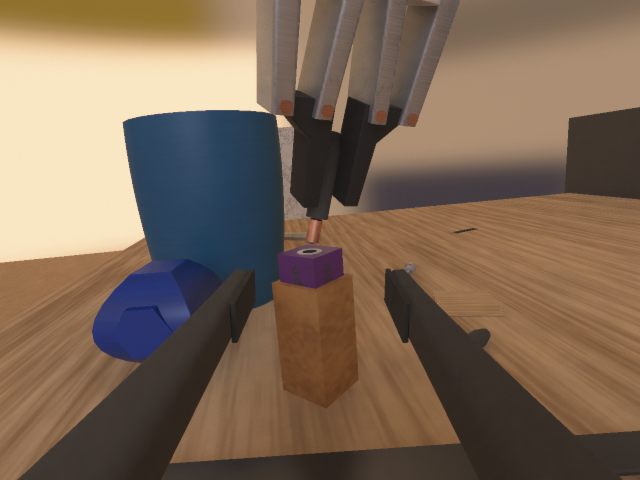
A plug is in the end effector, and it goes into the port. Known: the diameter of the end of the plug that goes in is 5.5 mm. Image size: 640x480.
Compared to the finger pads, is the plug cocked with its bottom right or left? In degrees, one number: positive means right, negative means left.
-10

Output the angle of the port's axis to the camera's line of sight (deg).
77°

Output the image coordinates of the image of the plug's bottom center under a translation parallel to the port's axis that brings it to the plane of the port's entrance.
(312, 251)

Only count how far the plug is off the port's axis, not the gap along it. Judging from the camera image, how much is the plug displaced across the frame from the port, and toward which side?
1 mm toward the right

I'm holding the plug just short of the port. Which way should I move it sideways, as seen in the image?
Left.

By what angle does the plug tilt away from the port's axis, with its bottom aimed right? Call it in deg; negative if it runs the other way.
-15

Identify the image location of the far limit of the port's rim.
(309, 249)

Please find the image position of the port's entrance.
(309, 251)

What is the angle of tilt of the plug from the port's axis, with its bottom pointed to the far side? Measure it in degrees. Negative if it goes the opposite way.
-5

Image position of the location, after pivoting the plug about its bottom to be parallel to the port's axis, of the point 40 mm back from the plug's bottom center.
(303, 146)

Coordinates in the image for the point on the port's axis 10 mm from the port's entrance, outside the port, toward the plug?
(307, 228)

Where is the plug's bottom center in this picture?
(311, 243)

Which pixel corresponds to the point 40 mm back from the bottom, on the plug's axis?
(329, 149)

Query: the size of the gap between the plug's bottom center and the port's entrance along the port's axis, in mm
3 mm
